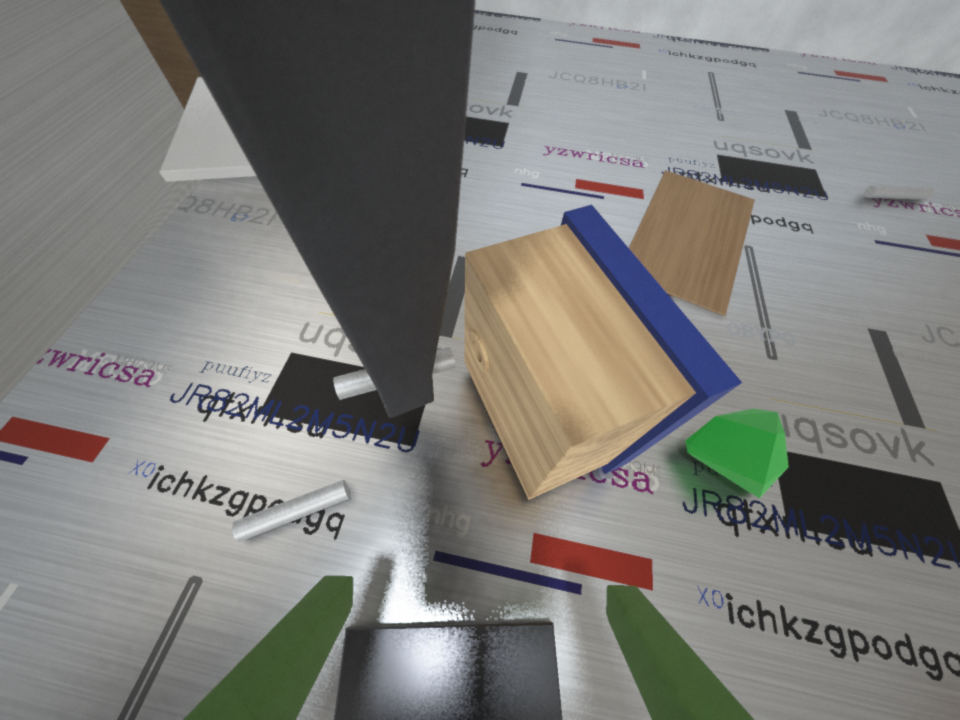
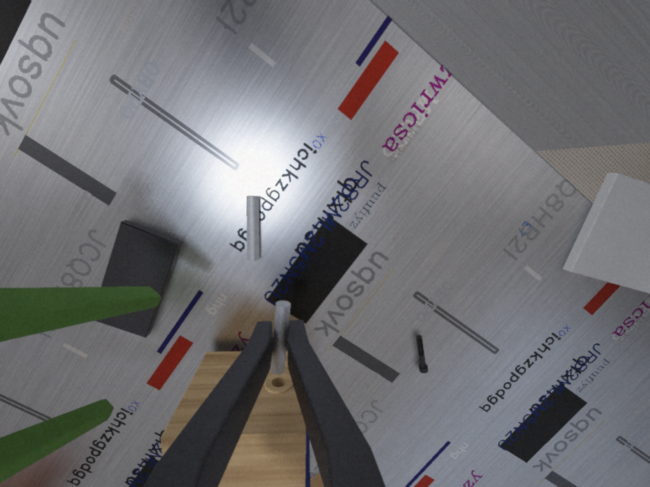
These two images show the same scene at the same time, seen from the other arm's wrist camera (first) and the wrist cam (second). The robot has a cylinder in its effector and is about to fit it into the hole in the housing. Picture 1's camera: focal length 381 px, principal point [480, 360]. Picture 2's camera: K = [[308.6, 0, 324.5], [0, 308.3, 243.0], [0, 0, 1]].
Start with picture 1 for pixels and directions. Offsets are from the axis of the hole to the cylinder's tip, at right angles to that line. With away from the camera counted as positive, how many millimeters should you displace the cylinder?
2.7 mm
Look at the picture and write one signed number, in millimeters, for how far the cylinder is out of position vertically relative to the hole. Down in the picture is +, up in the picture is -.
-0.8 mm
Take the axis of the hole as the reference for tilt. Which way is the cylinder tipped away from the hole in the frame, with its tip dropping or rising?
dropping
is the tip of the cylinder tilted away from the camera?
no
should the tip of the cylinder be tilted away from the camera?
yes
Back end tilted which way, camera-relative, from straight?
Away from the camera.
